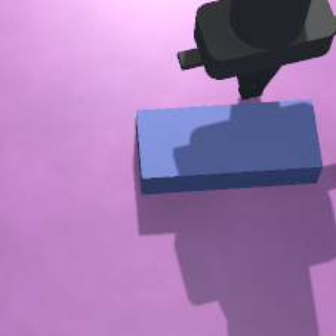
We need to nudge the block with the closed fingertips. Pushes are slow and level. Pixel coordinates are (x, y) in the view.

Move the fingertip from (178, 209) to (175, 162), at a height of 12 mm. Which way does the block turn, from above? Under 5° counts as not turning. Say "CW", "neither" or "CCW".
CW
